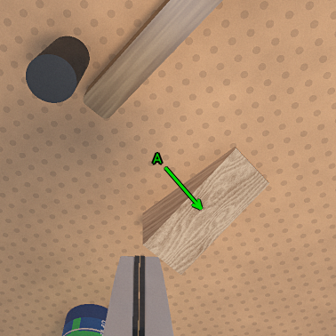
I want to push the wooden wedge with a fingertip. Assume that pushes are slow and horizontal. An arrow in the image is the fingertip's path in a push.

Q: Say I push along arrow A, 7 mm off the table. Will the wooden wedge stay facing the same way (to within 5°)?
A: No
